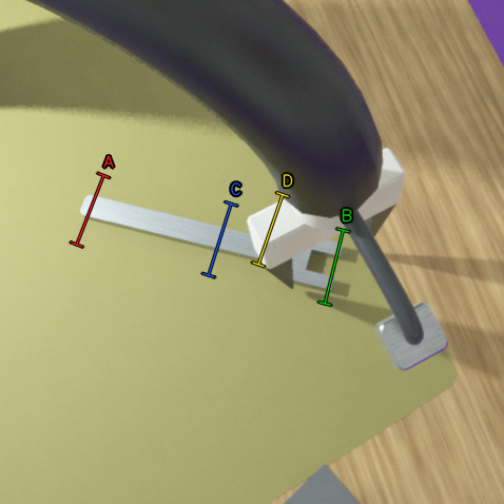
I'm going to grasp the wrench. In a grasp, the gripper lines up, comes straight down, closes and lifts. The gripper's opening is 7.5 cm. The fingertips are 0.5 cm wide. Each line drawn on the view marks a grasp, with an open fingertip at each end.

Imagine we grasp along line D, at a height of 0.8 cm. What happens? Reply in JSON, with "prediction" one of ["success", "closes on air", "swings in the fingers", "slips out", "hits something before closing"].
{"prediction": "swings in the fingers"}
